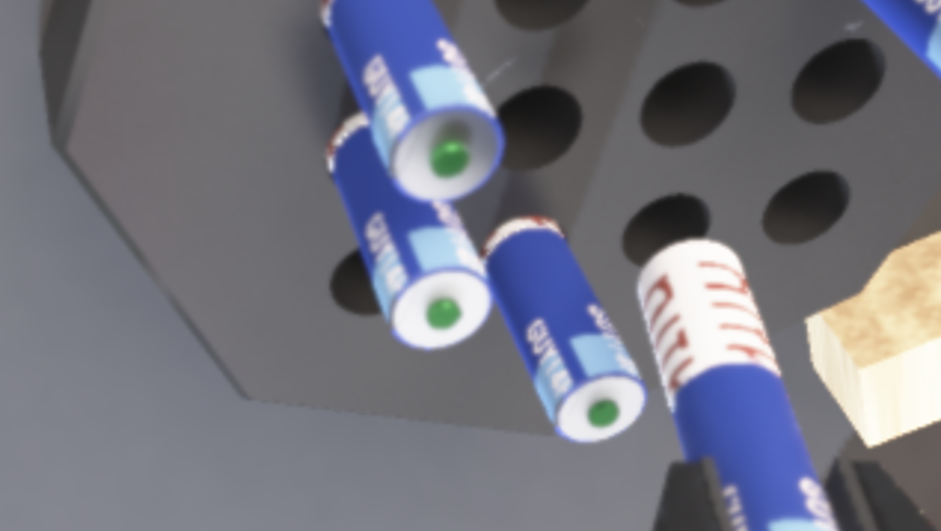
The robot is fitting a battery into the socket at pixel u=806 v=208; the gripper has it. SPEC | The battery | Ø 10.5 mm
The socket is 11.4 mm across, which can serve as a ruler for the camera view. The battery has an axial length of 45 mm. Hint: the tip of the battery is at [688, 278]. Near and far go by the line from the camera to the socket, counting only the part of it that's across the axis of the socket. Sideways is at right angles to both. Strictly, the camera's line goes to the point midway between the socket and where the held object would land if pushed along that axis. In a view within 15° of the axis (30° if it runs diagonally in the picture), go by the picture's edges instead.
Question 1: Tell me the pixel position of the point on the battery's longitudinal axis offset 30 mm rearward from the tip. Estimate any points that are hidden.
[757, 493]
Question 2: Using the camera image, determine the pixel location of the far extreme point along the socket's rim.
[822, 234]
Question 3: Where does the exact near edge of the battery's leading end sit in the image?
[666, 248]
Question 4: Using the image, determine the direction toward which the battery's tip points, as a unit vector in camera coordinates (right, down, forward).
[0.00, -0.68, 0.74]
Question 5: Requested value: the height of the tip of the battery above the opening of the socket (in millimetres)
22.6 mm
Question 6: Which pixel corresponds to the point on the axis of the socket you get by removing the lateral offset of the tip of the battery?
[897, 327]
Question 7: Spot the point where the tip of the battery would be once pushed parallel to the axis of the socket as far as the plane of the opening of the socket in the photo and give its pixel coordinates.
[611, 156]
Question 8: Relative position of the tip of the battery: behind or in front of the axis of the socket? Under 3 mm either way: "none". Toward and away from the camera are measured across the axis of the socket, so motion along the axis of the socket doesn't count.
in front
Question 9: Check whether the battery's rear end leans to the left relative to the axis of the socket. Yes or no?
yes
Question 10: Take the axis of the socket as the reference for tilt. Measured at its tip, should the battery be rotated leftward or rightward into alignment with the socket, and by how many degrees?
Leftward, 9°
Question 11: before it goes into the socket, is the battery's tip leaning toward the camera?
no
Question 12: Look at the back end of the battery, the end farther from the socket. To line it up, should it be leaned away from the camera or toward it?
Away
